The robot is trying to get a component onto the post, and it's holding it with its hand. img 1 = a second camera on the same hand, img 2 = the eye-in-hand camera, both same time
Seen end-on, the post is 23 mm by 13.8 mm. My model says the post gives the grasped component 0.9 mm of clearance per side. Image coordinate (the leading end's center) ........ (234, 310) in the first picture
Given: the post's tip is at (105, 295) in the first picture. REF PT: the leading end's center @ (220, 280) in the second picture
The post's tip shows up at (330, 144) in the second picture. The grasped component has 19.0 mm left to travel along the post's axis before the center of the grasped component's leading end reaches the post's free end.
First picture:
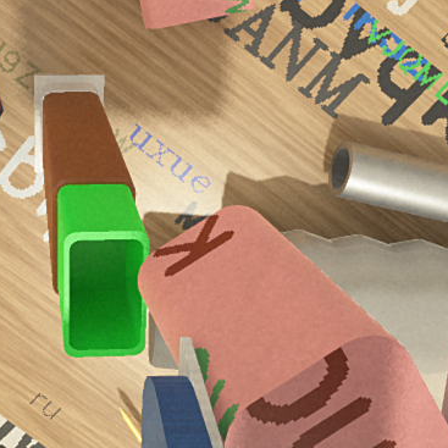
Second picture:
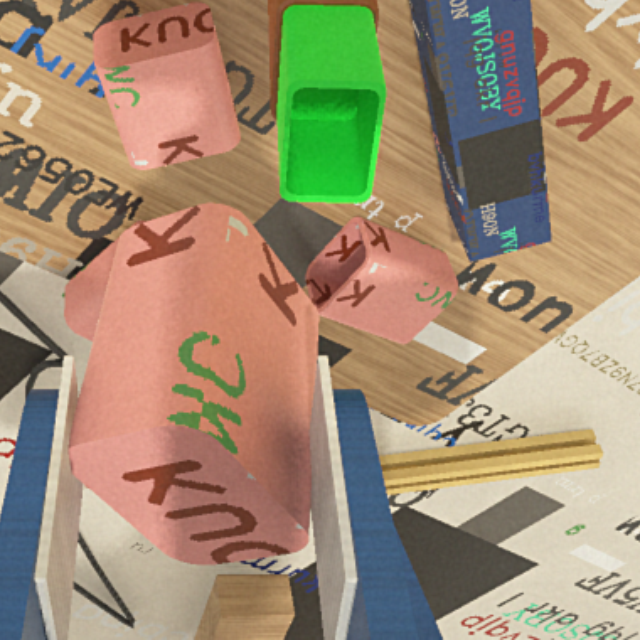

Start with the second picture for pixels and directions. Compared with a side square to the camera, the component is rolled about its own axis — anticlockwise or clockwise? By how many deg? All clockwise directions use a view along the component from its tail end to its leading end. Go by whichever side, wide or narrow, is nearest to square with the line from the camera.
36 degrees anticlockwise
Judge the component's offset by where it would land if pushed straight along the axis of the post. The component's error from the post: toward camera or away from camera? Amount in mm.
Away from camera, 7.7 mm.
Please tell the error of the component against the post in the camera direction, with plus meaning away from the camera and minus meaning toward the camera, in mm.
+7.7 mm
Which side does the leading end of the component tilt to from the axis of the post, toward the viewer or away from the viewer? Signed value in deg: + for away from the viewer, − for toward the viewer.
-2
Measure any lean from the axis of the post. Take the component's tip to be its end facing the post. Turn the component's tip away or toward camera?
away
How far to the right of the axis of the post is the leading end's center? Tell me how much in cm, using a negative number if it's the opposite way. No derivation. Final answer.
-1.60
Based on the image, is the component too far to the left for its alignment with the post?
Yes
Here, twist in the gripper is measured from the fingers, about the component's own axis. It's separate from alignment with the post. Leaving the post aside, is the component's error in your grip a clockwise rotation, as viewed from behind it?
No
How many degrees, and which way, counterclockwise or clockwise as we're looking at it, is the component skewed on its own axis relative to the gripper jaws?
31 degrees counterclockwise
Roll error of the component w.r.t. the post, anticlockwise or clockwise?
Anticlockwise
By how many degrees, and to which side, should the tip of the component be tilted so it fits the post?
5° to the left
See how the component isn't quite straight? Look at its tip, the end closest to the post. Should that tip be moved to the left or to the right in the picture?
Left
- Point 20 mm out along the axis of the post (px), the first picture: (122, 374)
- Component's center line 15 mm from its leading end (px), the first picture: (283, 376)
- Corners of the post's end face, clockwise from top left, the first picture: (63, 232), (149, 230), (145, 355), (63, 357)
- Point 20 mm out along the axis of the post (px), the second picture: (340, 243)
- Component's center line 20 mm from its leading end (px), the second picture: (202, 409)
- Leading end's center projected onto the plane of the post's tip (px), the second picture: (223, 186)
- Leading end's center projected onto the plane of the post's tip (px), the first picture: (200, 244)
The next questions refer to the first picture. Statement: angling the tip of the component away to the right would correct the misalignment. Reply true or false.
true
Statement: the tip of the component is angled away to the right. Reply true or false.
false
